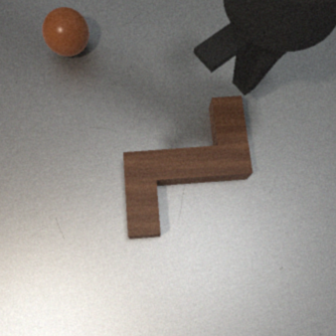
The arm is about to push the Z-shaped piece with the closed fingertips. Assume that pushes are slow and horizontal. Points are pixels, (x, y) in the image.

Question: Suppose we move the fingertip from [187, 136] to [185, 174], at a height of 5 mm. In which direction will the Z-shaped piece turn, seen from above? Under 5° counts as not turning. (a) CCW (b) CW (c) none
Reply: c
